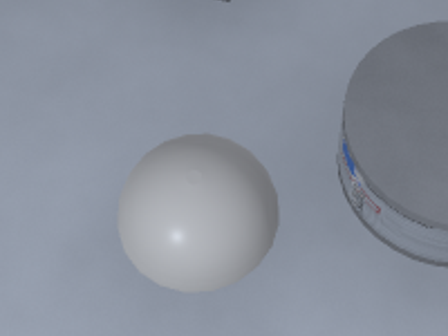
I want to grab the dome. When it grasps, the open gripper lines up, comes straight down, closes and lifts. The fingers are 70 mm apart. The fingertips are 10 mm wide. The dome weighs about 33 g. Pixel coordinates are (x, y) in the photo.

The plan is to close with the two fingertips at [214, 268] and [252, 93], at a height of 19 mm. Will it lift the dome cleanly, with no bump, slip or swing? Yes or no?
No
